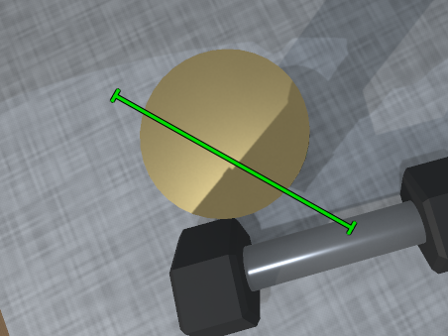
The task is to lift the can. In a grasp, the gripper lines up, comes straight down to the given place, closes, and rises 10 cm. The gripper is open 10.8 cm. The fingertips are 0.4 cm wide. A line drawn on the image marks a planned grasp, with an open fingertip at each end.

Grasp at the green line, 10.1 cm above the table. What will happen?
It's held firmly, and lifts cleanly.
